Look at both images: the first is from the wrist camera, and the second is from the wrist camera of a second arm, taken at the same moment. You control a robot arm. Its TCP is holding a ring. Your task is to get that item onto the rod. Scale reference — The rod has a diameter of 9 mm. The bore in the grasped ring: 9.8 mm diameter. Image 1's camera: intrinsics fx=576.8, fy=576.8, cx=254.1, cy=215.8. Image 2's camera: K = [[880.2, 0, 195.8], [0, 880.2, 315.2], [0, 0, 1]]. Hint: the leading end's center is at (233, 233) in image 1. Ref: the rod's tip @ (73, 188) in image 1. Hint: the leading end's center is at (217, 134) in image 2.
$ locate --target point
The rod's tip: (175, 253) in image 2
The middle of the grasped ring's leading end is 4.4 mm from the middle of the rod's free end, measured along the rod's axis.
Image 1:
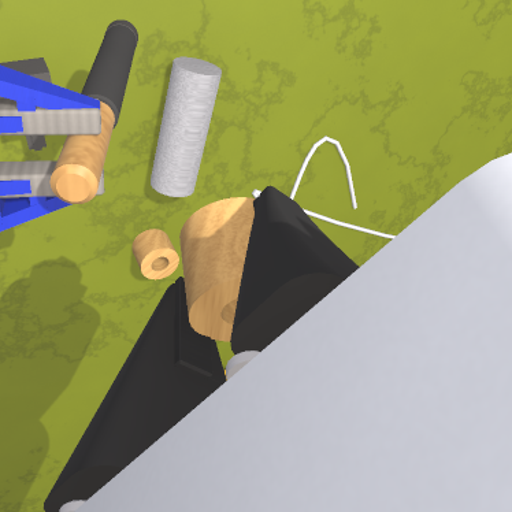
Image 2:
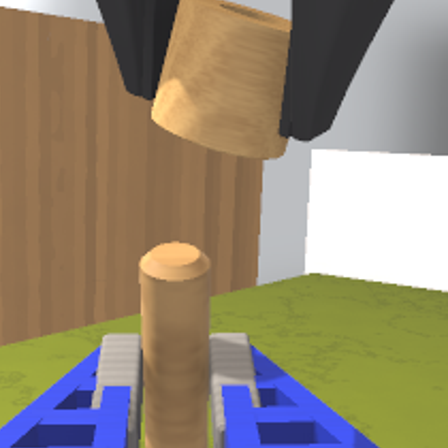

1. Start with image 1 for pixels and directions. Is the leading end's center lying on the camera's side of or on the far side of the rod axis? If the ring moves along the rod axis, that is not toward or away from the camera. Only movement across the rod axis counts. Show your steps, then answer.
Image 1: leading end at (233, 233), rod at (73, 188)
Image 2: leading end at (217, 134), rod at (175, 253)
Let g be the gap along the axis, d the offset away from image 1's camera, and s the offset to the right in image 1
s ≈ 31.3 mm
In image 1 it looks -0.7 mm out along the axis: 0.52 g + 0.82 d - 0.22 s = -0.7
In image 2 it looks 18.1 mm out along the axis: 0.89 g - 0.03 d + 0.46 s = 18.1
Solving: g = 4.3 mm, d = 4.8 mm
Answer: far side
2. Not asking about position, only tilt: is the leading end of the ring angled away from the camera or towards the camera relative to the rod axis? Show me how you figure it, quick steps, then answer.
Leading end at (233, 233)
10 mm back along its center line: (241, 273)
If it were straight, that would be at (236, 263)
The difference has a component of 11.0 px away from the camera
At about 4.32 px/mm, that's 11.0 / 4.32 = 2.5 mm
Its rear end leans asin(2.5 / 10) = 14° that way, so its leading end points towards the camera
Answer: towards
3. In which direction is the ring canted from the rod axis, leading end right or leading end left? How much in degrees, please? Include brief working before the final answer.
Leading end at (233, 233)
10 mm back along its center line: (241, 273)
If it were straight, that would be at (236, 263)
The difference has a component of 6.3 px right
At about 5.33 px/mm, that's 6.3 / 5.33 = 1.2 mm
Its rear end leans asin(1.2 / 10) = 7° that way, so its leading end points left
Answer: left, 7°
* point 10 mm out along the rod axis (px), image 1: (64, 216)
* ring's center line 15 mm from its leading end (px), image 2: (245, 36)
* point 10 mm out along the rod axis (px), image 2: (174, 179)
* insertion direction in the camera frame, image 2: [0.00, 0.85, 0.52]
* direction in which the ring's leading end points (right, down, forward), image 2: [-0.26, 0.87, 0.41]
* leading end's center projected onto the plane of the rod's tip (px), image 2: (217, 161)
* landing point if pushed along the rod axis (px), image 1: (231, 221)
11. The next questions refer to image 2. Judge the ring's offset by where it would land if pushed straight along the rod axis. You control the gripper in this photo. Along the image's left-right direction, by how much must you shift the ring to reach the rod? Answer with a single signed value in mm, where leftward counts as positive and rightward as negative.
+5.8 mm
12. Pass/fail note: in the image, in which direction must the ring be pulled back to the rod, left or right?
Left
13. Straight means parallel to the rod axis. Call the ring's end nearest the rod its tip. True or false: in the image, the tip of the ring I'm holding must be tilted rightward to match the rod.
True
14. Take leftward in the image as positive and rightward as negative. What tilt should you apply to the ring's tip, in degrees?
-15°
